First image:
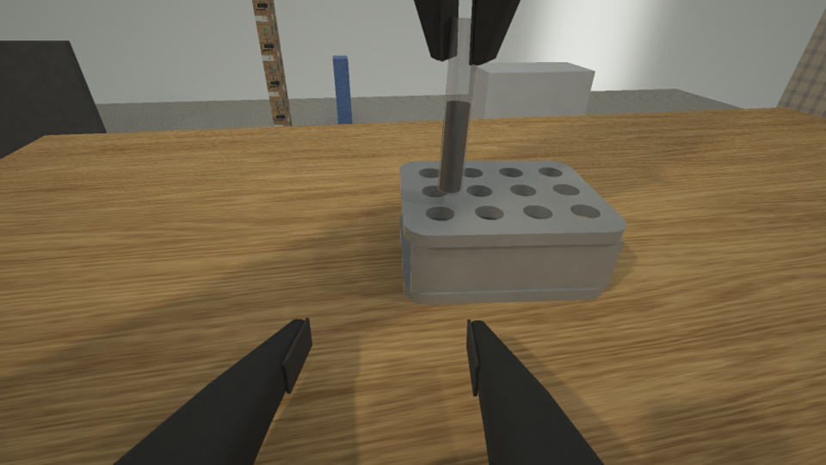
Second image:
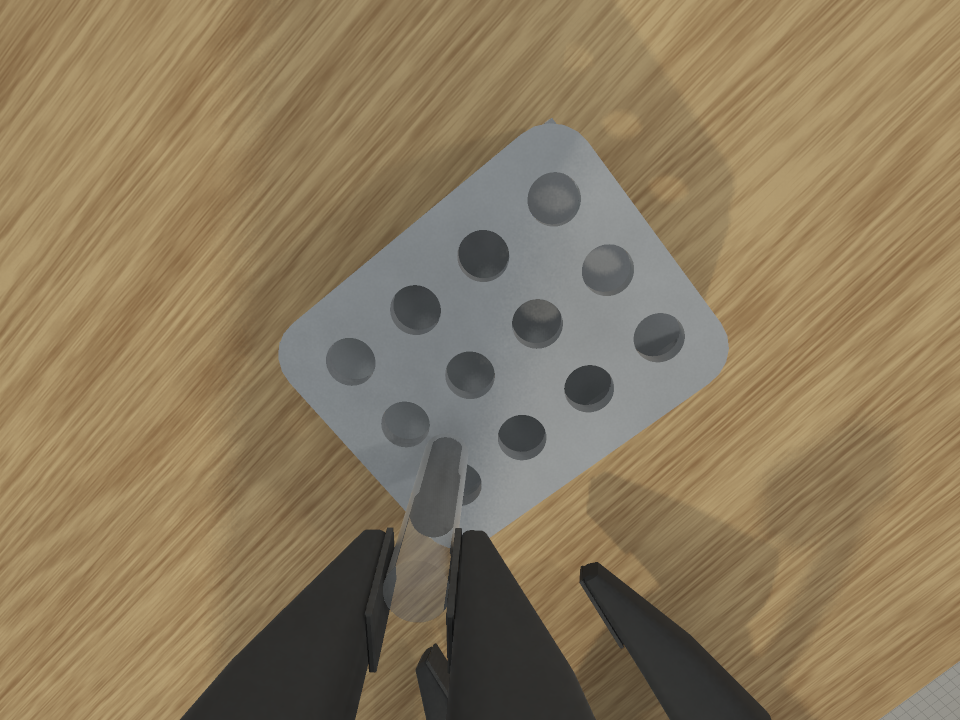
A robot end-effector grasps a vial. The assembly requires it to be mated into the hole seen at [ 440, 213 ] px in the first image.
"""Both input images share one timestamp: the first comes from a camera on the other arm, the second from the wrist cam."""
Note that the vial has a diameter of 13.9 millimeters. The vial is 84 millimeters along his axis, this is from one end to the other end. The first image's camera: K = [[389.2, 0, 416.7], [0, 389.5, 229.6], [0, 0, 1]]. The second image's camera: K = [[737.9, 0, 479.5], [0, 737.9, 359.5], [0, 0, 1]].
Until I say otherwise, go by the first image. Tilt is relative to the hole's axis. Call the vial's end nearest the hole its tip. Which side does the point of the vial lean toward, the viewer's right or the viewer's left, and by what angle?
The viewer's left, 2°

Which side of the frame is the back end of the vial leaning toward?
Right

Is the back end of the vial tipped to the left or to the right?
right

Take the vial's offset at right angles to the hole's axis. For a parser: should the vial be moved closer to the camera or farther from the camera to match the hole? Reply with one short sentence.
It should be moved closer to the camera.

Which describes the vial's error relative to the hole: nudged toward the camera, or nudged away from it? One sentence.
It's nudged away from the camera.

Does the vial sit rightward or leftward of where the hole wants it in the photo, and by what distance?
Rightward, 4.3 mm

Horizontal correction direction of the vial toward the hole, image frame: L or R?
L

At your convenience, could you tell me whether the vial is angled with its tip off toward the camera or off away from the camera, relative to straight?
Toward

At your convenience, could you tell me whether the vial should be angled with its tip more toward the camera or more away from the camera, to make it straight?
Away

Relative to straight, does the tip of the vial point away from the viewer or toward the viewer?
toward
